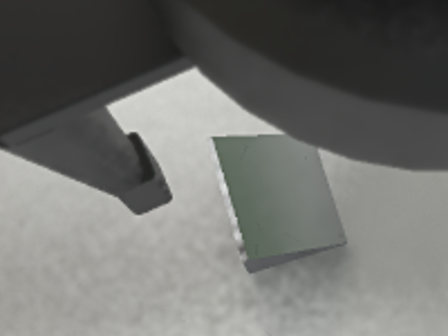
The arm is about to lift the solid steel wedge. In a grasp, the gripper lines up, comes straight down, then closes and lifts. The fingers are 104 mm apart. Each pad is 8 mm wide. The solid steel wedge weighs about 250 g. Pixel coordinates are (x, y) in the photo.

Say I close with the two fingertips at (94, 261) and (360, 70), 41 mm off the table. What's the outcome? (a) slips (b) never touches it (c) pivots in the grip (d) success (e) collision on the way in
b
